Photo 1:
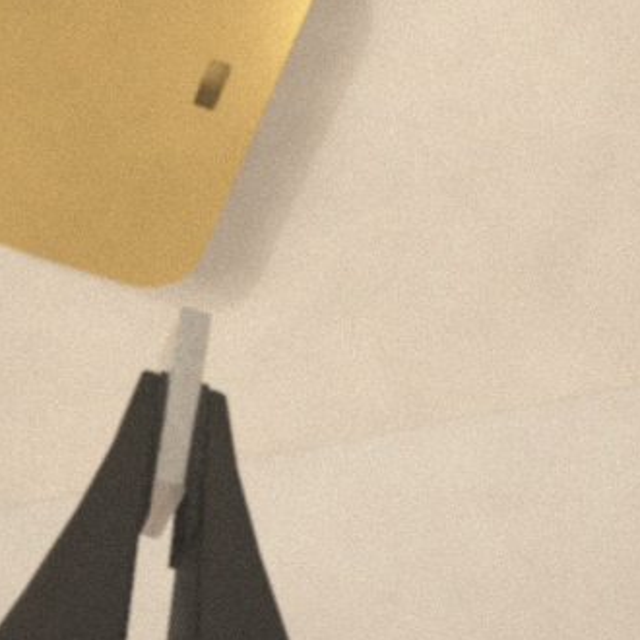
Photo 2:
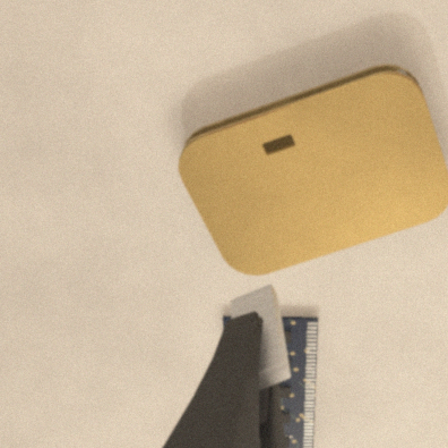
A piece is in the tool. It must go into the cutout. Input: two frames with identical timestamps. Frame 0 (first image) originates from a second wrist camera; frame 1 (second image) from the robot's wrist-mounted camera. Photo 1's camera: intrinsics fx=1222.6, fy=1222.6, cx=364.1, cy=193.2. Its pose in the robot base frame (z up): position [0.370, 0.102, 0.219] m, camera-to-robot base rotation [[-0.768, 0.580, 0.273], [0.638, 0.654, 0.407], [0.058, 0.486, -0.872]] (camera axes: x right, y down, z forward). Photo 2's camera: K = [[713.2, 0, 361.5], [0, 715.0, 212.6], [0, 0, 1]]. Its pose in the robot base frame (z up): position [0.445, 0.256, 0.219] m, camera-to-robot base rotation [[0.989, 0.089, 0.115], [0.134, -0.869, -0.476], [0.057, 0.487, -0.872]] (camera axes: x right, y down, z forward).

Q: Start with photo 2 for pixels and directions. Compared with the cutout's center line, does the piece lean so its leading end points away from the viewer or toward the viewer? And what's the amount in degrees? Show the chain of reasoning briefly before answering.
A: Leading end at [254, 299]
20 mm back along its center line: [260, 355]
If it were straight, that would be at [246, 360]
The difference has a component of 5.3 px toward the viewer
At about 4.0 px/mm, that's 5.3 / 4.0 = 1.3 mm
Its back end leans asin(1.3 / 20) = 4° that way, so its leading end points away from the viewer
Final answer: 4 degrees away
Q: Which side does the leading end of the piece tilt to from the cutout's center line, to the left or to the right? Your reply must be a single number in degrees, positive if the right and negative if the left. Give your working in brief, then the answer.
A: Leading end at [254, 299]
20 mm back along its center line: [260, 355]
If it were straight, that would be at [246, 360]
The difference has a component of 13.2 px to the right
At about 5.19 px/mm, that's 13.2 / 5.19 = 2.5 mm
Its back end leans asin(2.5 / 20) = 7° that way, so its leading end points to the left
Final answer: -7
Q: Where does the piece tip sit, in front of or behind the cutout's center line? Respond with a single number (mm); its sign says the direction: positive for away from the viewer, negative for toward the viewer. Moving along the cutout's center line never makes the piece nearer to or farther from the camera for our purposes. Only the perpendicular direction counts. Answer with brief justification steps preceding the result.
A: Photo 2: leading end at [254, 299], cutout at [278, 144]
Photo 1: leading end at [185, 336], cutout at [212, 84]
Let g be the gap along the axis, d the offset away from photo 2's camera, and s the offset to the right in photo 2
s ≈ -1.6 mm
In photo 2 it looks 33.9 mm out along the axis: 0.4 g + 0.91 d + 0.01 s = 33.9
In photo 1 it looks 32.2 mm out along the axis: 0.41 g - 0.61 d + 0.68 s = 32.2
Solving: g = 82.6 mm, d = 1.0 mm
Final answer: 1.0
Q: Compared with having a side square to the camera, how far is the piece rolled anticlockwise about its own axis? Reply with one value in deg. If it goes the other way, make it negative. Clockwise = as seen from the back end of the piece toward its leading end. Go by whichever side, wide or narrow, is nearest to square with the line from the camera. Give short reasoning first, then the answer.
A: Across its leading end, its midline runs from [233, 307] to [275, 290]
Square to the camera, that would run from [231, 301] to [276, 296]
So it's rolled about 18° anticlockwise
Final answer: 18
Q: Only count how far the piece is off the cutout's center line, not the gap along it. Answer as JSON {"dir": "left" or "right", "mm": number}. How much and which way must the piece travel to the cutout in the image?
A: {"dir": "right", "mm": 1.6}
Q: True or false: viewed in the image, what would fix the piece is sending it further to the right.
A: True
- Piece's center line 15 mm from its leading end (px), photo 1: [169, 424]
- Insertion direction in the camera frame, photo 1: [-0.06, -0.49, 0.87]
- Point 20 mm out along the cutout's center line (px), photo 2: [275, 172]
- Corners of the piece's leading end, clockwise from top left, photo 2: [229, 300], [271, 283], [278, 297], [237, 314]
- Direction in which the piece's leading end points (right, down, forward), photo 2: [-0.19, -0.44, 0.88]
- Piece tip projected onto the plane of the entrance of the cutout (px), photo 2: [273, 146]
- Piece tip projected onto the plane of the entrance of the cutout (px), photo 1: [216, 76]
